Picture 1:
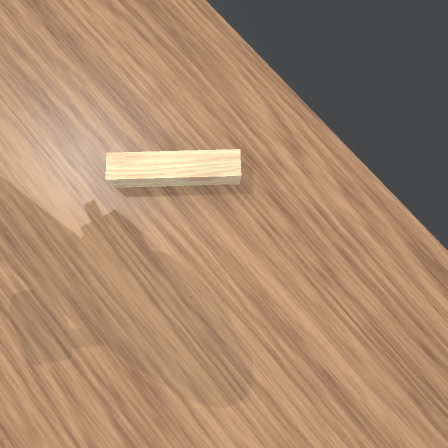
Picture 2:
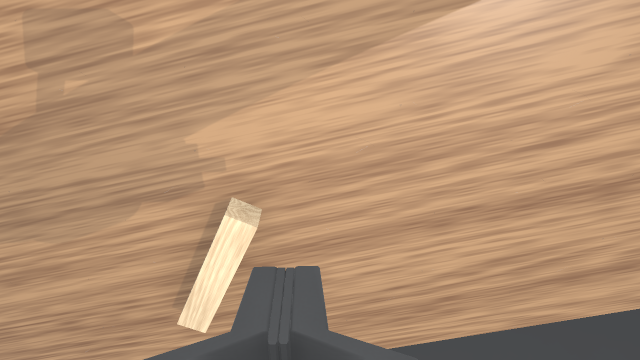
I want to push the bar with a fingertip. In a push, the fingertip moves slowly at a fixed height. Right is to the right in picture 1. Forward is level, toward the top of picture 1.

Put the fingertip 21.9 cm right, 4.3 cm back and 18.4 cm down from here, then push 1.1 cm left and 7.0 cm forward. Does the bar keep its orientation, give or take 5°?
No
